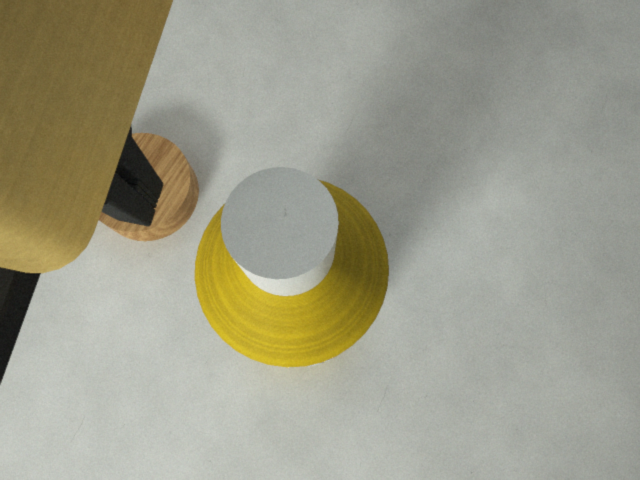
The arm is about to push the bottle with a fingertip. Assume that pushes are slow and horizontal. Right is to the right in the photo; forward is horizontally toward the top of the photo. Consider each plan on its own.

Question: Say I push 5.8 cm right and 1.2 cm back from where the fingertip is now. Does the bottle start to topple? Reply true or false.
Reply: true

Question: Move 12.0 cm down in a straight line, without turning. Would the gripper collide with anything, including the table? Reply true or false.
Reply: true

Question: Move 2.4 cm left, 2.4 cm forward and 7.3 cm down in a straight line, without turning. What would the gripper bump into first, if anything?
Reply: Nothing

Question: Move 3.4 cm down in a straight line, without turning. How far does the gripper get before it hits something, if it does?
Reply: All the way
